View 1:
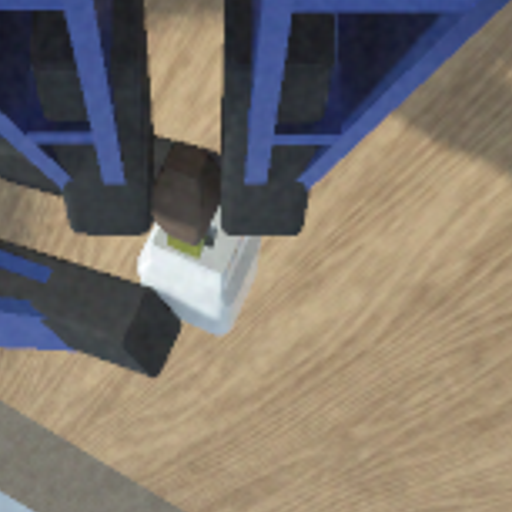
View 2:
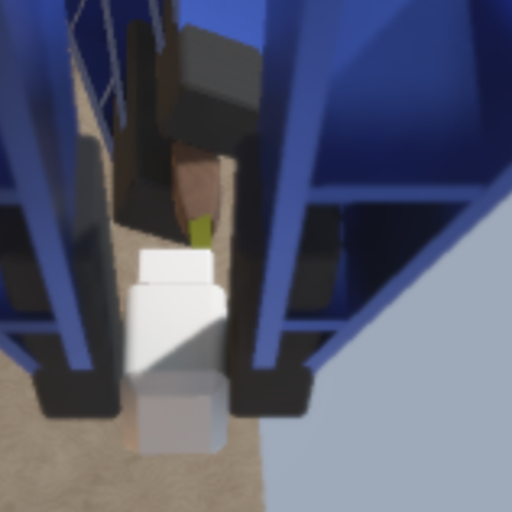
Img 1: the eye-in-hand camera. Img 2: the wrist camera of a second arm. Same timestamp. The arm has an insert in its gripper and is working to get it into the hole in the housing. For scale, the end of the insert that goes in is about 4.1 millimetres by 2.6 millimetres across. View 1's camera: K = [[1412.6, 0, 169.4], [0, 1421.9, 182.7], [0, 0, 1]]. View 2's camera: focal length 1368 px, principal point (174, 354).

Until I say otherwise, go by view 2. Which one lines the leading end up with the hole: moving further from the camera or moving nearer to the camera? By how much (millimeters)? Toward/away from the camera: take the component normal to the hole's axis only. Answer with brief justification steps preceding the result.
View 2: leading end at (201, 257), hole at (175, 279)
View 1: leading end at (188, 244), hole at (200, 230)
Let g be the gap along the axis, d the offset away from view 2's camera, and s the offset to the right in view 2
s ≈ 3.3 mm
In view 2 it looks 2.7 mm out along the axis: 0.67 g - 0.74 d + 0.01 s = 2.7
In view 1 it looks -1.4 mm across the axis (right is positive): 0.92 d - 0.4 s = -1.4
Solving: g = 3.9 mm, d = -0.1 mm
Answer: 0.1 mm further
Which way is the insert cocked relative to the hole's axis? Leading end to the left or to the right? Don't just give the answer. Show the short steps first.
Leading end at (201, 257)
20 mm back along its center line: (195, 157)
If it were straight, that would be at (200, 160)
The difference has a component of 5.0 px to the left
At about 7.43 px/mm, that's 5.0 / 7.43 = 0.7 mm
Its rear end leans asin(0.7 / 20) = 2° that way, so its leading end points to the right
Answer: Right
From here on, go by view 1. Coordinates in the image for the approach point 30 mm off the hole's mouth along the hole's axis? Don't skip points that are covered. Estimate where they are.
(201, 138)
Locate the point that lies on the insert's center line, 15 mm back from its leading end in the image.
(187, 196)
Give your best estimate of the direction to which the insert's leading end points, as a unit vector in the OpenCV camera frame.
[0.02, 0.38, 0.92]
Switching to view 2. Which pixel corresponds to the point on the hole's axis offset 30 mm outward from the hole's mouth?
(176, 133)
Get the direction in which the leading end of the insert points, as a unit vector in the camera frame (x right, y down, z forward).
[0.03, 0.72, -0.69]
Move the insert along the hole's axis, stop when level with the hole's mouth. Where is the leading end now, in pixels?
(202, 279)
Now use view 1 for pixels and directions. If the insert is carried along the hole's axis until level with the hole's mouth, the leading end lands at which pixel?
(188, 254)
